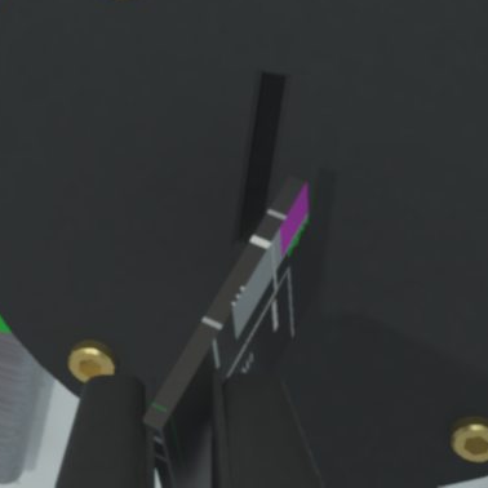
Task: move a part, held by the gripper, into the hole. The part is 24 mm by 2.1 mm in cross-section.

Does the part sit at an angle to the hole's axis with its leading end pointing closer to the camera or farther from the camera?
closer
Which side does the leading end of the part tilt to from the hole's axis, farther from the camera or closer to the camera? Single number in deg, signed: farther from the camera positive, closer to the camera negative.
-20
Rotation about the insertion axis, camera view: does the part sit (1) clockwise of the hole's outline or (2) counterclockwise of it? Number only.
2
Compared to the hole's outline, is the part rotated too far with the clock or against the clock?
against
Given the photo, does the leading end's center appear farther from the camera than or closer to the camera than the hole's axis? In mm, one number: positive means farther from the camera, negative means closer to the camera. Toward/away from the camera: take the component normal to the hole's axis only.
6.3
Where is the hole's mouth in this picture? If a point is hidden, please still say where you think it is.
[260, 165]
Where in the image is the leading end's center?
[301, 240]
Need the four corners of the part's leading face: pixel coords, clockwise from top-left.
[290, 174], [307, 180], [312, 299], [296, 293]
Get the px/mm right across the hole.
8.4
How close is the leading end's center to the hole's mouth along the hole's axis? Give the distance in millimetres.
4.9 mm
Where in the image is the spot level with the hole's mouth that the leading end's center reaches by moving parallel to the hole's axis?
[304, 215]
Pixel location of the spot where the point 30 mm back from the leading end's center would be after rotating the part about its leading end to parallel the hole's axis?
[281, 441]
